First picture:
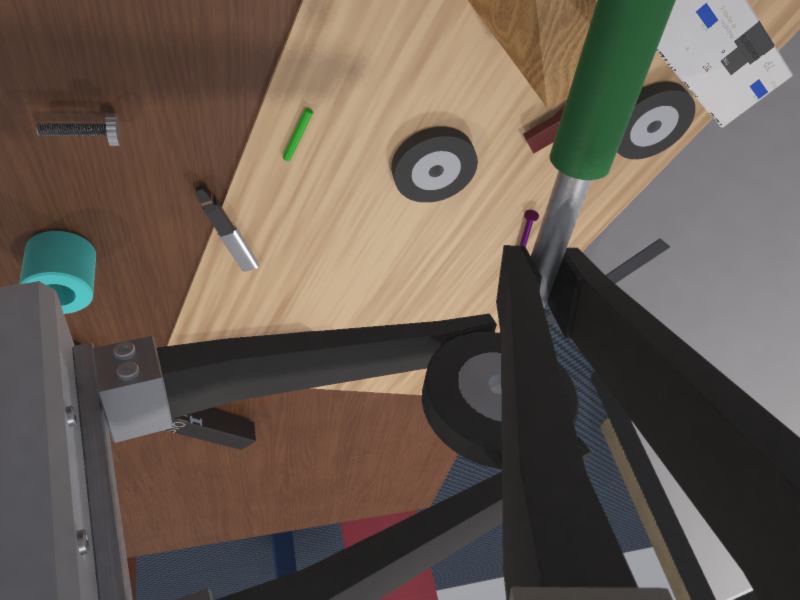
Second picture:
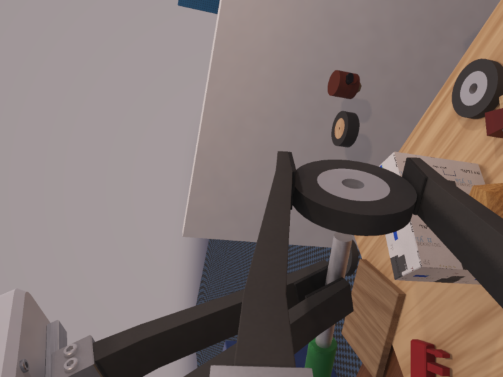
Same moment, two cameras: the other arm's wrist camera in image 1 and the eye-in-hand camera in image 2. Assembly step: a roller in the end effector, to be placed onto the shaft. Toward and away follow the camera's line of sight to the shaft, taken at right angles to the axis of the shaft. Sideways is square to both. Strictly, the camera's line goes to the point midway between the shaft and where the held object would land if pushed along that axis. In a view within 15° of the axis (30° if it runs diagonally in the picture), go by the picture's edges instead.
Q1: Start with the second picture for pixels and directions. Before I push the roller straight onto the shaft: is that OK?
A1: Yes. It's lined up and straight, so guide it straight on.
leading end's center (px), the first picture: (502, 385)
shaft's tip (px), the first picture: (513, 351)
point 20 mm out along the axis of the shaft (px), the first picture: (498, 394)
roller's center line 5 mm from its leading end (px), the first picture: (499, 395)
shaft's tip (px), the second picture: (343, 236)
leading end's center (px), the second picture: (349, 203)
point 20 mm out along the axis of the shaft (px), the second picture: (351, 194)
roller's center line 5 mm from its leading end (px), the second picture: (351, 192)
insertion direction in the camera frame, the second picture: [-0.05, 0.89, 0.46]
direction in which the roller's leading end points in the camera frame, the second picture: [-0.05, 0.89, 0.46]
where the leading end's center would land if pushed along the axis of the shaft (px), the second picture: (343, 236)
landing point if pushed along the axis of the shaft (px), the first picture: (514, 351)
